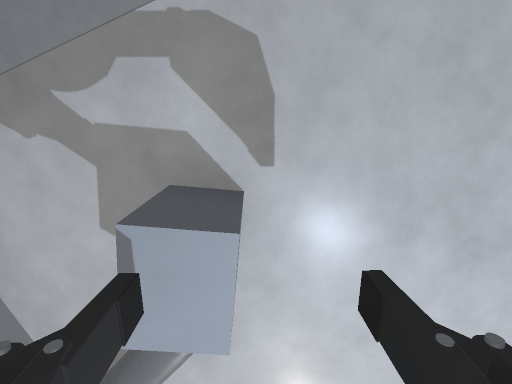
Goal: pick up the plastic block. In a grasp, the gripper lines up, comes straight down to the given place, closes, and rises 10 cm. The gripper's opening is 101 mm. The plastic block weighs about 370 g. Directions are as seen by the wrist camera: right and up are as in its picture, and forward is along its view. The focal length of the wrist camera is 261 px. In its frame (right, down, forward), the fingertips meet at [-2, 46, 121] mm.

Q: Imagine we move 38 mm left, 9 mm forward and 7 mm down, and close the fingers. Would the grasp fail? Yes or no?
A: Yes

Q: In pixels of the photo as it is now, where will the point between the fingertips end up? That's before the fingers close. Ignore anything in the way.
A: [175, 299]

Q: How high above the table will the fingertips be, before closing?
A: 98 mm

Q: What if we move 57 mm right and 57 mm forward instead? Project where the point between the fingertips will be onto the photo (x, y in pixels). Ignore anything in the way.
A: [335, 259]

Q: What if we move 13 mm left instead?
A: [224, 291]

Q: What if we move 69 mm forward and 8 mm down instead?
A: [253, 267]

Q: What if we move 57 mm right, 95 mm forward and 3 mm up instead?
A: [322, 244]

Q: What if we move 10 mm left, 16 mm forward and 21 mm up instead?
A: [232, 241]

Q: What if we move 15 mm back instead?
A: [250, 306]

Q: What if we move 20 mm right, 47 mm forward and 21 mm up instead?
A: [284, 230]

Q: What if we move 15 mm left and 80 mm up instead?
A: [219, 118]
